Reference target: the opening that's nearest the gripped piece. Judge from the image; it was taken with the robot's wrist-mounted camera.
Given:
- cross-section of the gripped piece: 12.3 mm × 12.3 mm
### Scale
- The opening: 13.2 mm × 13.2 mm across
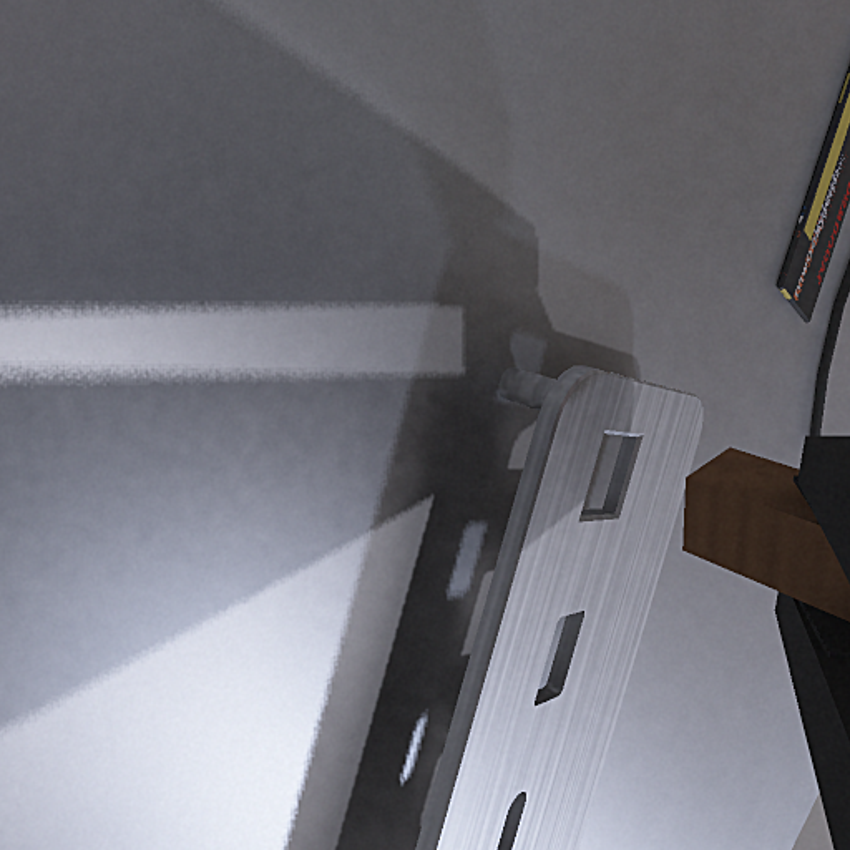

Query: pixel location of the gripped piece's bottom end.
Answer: (706, 498)

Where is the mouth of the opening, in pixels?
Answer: (612, 476)

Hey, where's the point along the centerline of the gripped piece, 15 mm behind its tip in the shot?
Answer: (802, 533)

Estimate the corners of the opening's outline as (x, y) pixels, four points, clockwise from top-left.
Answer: (605, 434), (640, 438), (618, 514), (581, 517)

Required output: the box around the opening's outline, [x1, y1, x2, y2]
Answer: [581, 434, 640, 517]

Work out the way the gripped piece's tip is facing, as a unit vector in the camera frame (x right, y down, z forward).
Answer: [-0.71, -0.22, 0.67]

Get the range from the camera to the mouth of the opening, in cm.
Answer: 13.5 cm

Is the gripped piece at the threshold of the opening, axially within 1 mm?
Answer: no

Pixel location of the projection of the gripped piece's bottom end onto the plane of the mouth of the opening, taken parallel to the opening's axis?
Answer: (620, 467)

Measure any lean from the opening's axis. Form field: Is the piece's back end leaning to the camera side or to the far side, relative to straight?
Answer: The back end leans 8° to the camera side.

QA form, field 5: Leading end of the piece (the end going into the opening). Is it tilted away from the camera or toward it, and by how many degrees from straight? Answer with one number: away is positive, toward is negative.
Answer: 8°

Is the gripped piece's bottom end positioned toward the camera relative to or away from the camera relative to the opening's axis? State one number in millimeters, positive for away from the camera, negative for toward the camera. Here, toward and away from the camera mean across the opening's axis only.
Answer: 1.6

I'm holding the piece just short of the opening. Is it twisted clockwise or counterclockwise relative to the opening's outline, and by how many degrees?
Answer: Counterclockwise, 26 degrees.

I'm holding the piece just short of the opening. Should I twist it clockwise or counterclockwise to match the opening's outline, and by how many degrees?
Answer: Clockwise, 26 degrees.

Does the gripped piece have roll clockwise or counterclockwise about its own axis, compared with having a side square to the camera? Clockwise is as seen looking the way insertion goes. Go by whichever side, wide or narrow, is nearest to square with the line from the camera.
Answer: counterclockwise
